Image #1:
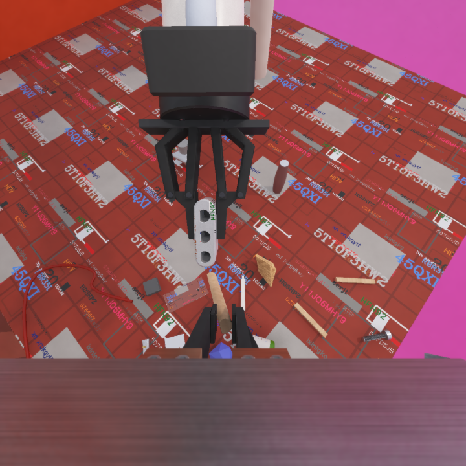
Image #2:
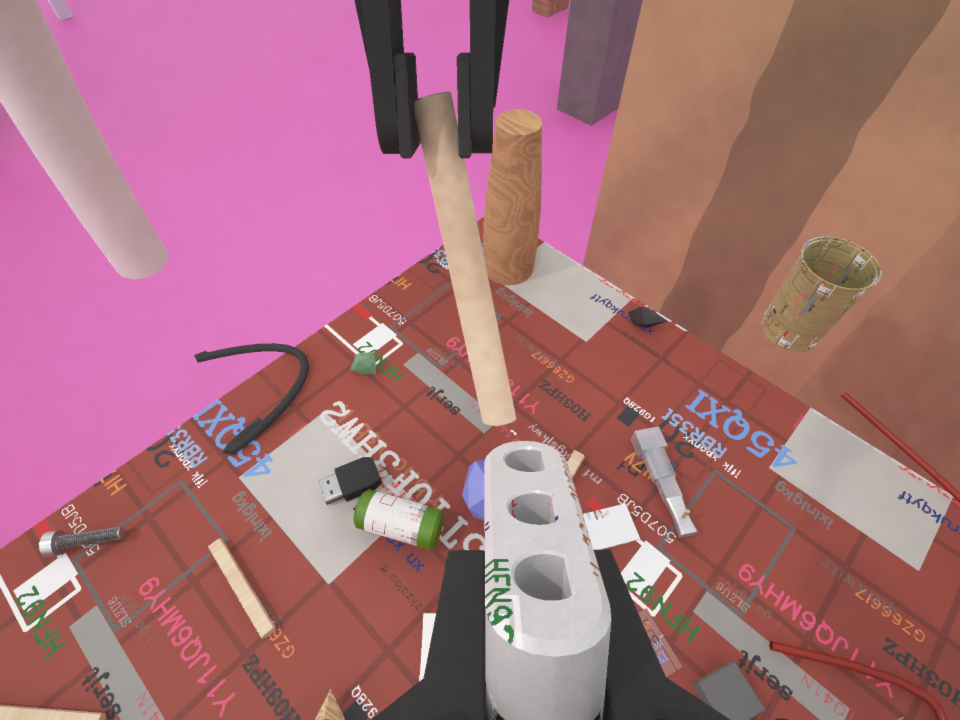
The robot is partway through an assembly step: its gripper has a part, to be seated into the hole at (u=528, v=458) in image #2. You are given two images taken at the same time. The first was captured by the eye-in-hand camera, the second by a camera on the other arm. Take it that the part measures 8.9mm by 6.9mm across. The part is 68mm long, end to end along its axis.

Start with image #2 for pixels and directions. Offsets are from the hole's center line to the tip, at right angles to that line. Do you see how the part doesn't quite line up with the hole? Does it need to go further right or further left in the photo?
It needs to go further right.

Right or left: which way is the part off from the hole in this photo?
It's off to the left.

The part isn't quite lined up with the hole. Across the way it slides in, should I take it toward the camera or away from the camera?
toward

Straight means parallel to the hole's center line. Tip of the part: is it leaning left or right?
Right.

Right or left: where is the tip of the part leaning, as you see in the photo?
right

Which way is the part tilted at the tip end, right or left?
Right

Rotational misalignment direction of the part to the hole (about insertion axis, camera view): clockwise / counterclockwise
counterclockwise

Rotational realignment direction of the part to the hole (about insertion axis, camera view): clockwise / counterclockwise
clockwise

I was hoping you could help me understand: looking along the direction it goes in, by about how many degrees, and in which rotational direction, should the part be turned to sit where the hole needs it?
14.3° clockwise
